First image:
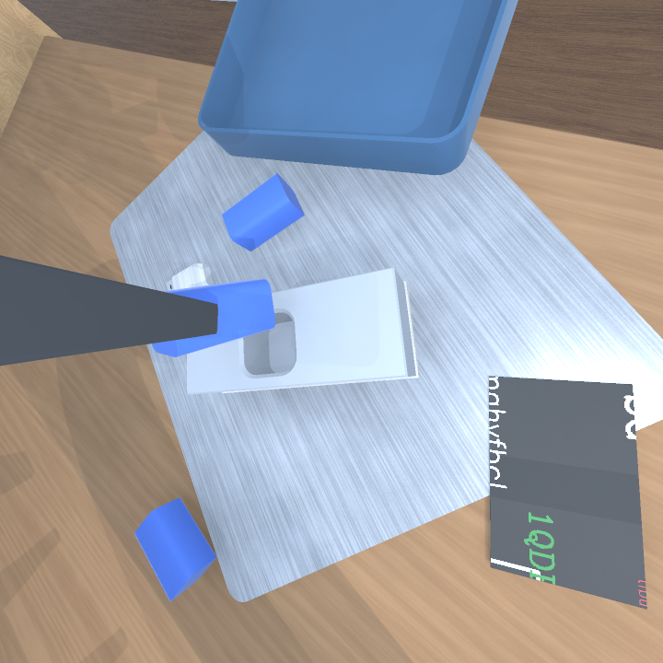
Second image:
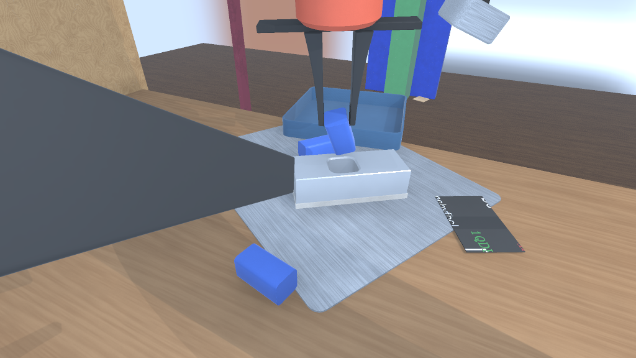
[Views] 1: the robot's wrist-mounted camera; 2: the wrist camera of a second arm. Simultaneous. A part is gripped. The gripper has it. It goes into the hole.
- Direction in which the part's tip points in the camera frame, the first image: [0.63, -0.22, 0.74]
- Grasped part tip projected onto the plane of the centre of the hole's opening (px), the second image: [343, 156]
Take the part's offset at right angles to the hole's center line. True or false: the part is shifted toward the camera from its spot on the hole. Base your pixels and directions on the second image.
False
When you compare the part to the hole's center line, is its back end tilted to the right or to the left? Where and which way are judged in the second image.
Left
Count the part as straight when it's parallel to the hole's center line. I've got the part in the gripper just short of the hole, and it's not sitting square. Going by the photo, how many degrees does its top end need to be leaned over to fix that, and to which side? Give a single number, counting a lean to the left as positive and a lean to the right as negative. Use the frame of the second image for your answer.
-15°
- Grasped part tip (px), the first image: [257, 304]
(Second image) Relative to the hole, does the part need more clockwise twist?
No.
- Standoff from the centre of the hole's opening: 14 mm
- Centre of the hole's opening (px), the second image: [343, 164]
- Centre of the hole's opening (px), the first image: [266, 343]
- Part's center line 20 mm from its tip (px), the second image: [340, 133]
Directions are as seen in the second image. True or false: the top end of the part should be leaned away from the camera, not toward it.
True
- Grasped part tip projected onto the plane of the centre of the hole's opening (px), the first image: [273, 309]
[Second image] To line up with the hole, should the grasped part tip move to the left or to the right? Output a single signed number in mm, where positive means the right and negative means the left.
0
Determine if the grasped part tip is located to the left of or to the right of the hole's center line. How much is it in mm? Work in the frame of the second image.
0 mm
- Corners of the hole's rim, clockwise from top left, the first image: [240, 318], [290, 309], [294, 371], [242, 376]
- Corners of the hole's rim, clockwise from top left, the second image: [326, 158], [353, 156], [360, 170], [332, 173]
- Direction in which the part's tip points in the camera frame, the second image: [0.28, 0.55, 0.78]
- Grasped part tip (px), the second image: [344, 145]
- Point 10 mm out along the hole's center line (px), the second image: [343, 156]
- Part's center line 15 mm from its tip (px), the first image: [229, 310]
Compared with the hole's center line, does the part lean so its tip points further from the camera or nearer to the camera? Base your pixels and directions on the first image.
Nearer
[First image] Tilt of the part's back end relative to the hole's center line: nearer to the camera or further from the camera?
Further
